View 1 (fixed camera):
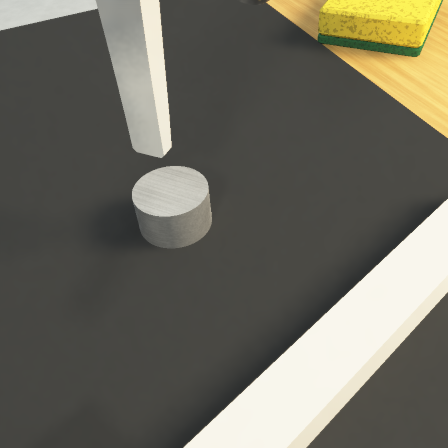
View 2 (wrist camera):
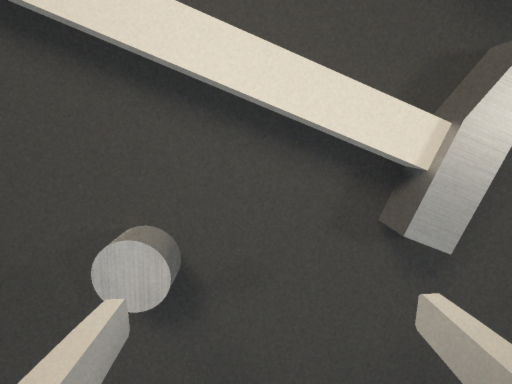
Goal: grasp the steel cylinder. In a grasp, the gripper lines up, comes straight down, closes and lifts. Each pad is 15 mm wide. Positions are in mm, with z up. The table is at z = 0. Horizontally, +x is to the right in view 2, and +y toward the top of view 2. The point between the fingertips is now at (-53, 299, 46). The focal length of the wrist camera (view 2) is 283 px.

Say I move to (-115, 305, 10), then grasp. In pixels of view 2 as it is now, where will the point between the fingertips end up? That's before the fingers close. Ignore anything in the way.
(138, 256)

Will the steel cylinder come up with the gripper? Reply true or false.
true

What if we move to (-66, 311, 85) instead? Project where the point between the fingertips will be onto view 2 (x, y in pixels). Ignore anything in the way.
(234, 371)
